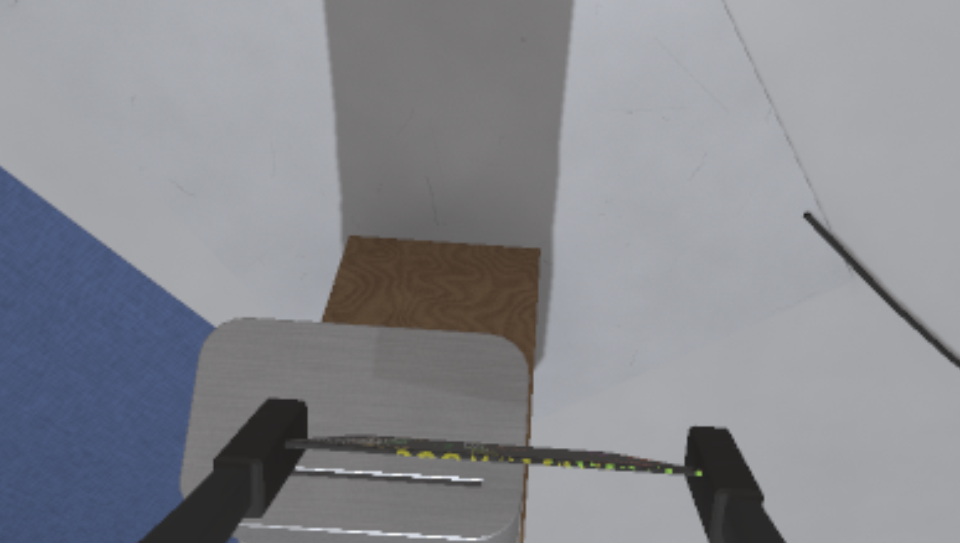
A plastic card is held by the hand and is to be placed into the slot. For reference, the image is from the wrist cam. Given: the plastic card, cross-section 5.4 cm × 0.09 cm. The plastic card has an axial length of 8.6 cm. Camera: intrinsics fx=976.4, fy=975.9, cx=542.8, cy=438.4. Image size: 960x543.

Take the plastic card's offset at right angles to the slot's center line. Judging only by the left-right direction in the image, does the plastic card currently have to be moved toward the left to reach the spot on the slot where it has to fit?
Yes
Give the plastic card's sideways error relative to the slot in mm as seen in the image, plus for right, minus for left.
+28 mm
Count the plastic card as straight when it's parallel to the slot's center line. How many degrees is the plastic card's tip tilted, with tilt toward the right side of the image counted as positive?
-2°
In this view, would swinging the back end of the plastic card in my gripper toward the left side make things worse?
No
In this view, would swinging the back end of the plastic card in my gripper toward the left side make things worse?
No
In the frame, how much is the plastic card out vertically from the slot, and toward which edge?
6 mm, toward the top edge
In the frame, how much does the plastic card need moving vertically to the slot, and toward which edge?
6 mm, toward the bottom edge
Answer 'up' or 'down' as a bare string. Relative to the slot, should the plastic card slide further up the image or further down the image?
down
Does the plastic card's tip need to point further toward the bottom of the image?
Yes
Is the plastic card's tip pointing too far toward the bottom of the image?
No
